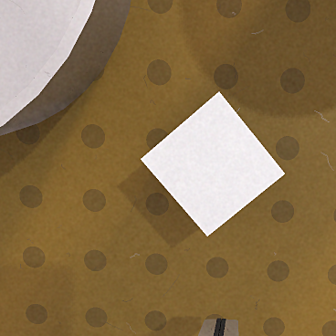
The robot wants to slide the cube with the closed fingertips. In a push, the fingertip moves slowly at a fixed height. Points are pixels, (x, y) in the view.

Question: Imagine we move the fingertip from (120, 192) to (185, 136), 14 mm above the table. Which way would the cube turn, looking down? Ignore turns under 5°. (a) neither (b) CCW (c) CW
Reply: c
